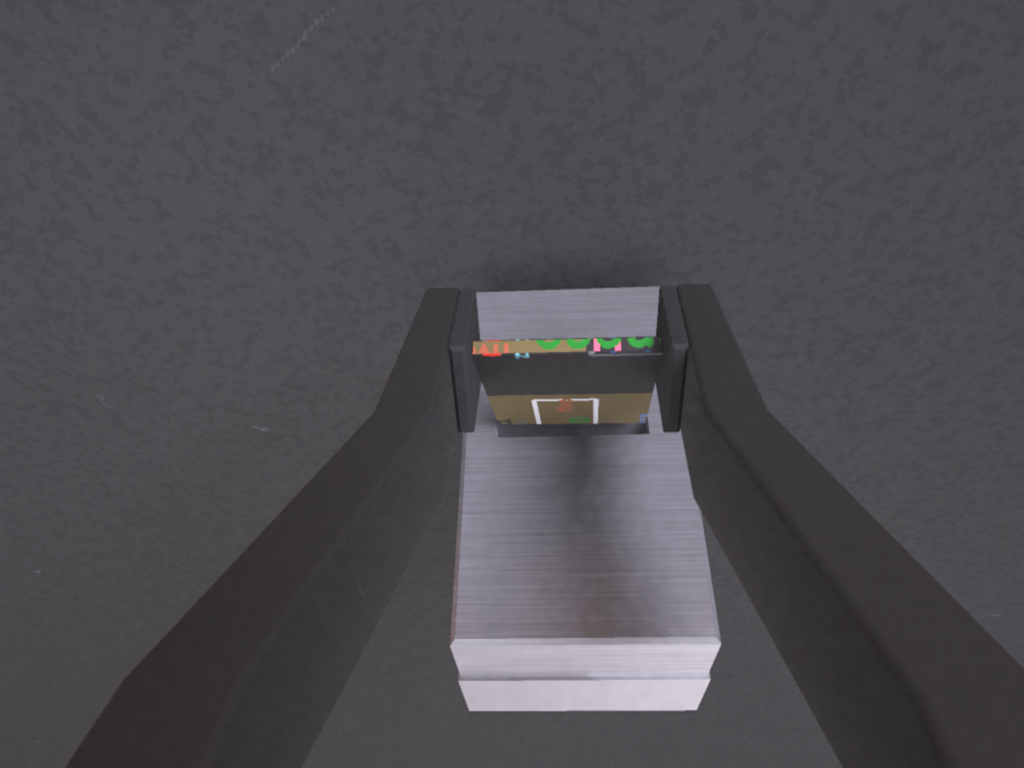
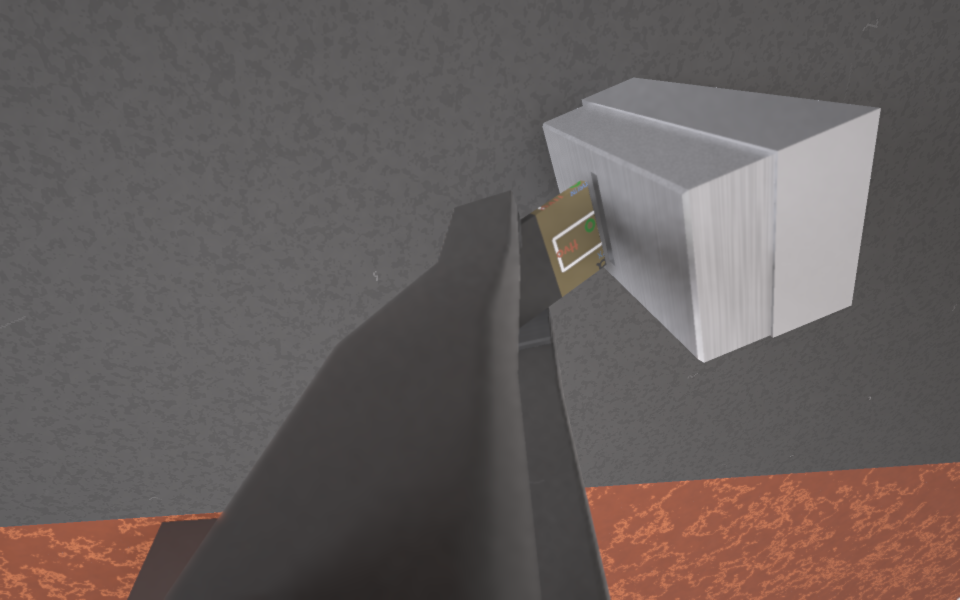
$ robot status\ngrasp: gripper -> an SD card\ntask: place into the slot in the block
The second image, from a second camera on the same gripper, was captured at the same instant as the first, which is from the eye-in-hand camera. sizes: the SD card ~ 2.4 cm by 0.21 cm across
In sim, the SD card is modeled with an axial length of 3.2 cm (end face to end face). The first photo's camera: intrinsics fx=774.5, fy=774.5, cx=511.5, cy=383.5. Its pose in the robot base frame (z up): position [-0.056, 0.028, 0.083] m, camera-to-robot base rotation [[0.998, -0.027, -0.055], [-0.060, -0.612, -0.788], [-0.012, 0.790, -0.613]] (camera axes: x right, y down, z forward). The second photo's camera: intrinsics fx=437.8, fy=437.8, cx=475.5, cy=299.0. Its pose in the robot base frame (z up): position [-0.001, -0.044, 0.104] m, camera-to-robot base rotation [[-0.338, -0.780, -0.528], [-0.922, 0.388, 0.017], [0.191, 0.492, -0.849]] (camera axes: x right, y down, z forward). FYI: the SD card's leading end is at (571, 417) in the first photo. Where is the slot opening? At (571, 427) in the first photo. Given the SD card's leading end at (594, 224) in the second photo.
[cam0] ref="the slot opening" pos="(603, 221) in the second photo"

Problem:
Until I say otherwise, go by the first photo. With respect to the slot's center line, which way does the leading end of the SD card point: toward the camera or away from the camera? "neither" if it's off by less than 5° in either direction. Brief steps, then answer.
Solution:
Leading end at (571, 417)
30 mm back along its center line: (566, 351)
If it were straight, that would be at (571, 288)
The difference has a component of 54.5 px toward the camera
At about 5.64 px/mm, that's 54.5 / 5.64 = 9.7 mm
Its rear end leans asin(9.7 / 30) = 19° that way, so its leading end points away from the camera
Final answer: Away
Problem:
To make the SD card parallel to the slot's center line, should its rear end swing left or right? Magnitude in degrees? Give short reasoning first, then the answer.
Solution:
Leading end at (571, 417)
30 mm back along its center line: (566, 351)
If it were straight, that would be at (571, 288)
The difference has a component of 5.1 px left
At about 7.65 px/mm, that's 5.1 / 7.65 = 0.7 mm
Its rear end leans asin(0.7 / 30) = 1° that way, so its leading end points right
Final answer: Right, 1°
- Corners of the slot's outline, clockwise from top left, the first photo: (495, 420), (647, 416), (649, 434), (495, 437)
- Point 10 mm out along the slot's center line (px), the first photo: (571, 390)
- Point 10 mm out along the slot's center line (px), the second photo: (566, 237)
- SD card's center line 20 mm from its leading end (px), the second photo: (532, 267)
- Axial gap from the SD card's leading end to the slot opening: 2.2 mm
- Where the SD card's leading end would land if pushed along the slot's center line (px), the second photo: (603, 220)
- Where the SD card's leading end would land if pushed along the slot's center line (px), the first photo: (571, 425)
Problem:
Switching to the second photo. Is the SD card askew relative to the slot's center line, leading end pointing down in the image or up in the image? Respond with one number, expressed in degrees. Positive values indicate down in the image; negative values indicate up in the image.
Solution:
-11
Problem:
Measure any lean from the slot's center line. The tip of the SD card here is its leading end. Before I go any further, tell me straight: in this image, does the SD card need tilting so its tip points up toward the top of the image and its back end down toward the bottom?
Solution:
No
